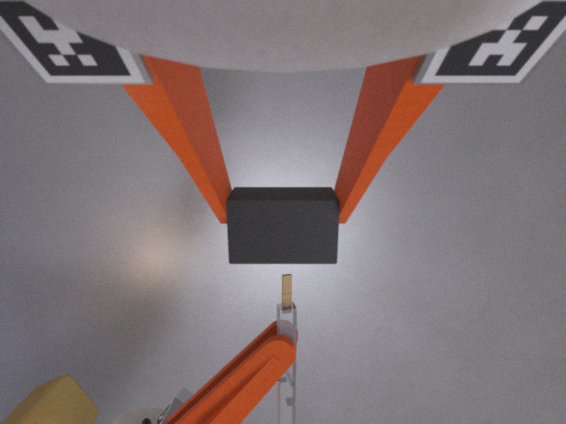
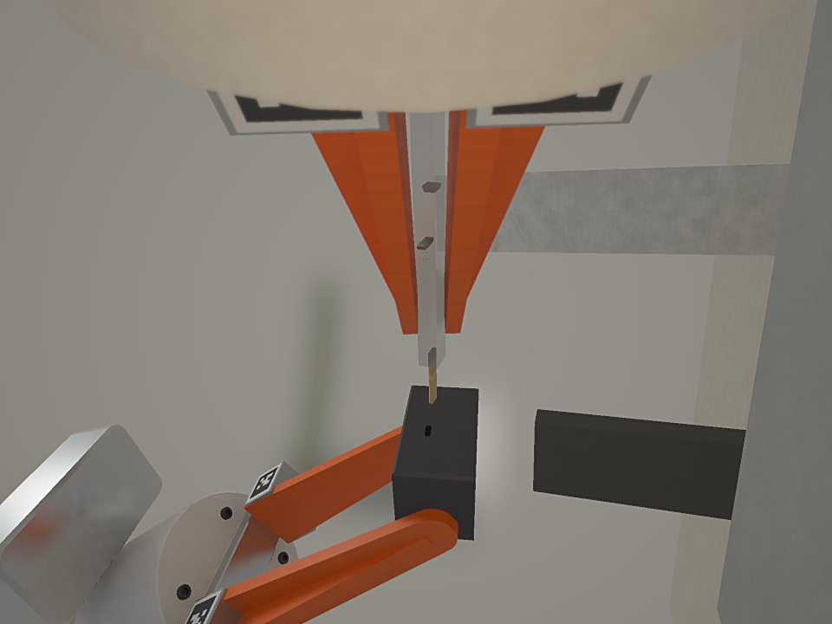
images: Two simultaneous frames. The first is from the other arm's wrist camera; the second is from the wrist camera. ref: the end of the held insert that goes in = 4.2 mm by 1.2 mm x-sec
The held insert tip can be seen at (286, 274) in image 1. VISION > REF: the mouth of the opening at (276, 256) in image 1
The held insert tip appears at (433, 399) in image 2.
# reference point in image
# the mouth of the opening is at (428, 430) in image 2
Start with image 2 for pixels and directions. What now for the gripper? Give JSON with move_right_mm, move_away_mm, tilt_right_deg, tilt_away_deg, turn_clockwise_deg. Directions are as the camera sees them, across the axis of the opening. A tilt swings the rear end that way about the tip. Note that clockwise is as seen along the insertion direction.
{"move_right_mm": -1.7, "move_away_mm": -3.9, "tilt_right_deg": 0, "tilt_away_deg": 0, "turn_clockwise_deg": -15}

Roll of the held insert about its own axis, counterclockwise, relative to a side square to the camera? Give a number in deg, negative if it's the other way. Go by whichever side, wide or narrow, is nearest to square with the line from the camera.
-21

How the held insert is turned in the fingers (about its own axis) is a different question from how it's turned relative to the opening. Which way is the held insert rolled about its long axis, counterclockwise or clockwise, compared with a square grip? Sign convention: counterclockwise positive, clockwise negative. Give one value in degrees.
-21
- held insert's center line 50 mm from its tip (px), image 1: (286, 379)
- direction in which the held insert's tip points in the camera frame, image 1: [0.00, -0.96, -0.28]
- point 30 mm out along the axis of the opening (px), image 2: (425, 344)
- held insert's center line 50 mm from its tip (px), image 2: (429, 237)
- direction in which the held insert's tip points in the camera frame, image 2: [0.03, 0.87, 0.49]
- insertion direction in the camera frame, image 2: [0.03, 0.87, 0.49]
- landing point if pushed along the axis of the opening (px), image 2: (433, 421)
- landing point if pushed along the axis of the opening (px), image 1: (286, 255)
